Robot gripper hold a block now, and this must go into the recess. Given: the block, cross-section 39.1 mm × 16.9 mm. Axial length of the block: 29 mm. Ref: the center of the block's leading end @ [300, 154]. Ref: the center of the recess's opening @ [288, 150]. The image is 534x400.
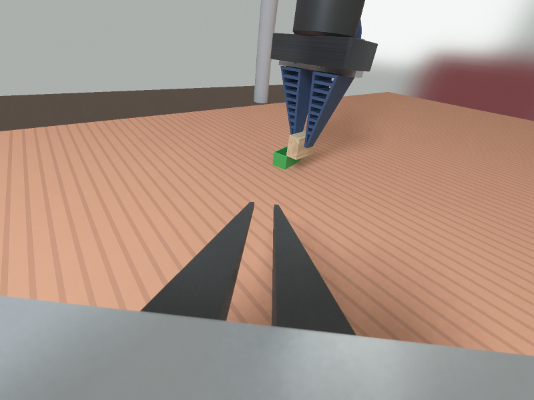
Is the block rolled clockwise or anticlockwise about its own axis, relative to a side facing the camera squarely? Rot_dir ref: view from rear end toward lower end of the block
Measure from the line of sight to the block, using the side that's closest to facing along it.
Clockwise
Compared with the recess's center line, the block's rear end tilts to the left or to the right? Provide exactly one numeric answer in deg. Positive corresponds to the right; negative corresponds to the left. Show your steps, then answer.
Lower end at [300, 154]
20 mm back along its center line: [302, 140]
If it were straight, that would be at [302, 140]
The difference has a component of 0.0 px to the right
At about 0.75 px/mm, that's 0.0 / 0.75 = 0.0 mm
Its rear end leans asin(0.0 / 20) = 0° that way
Answer: 0
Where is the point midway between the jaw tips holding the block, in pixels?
[302, 144]
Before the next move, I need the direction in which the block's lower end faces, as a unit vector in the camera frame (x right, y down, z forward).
[-0.08, 0.83, 0.54]
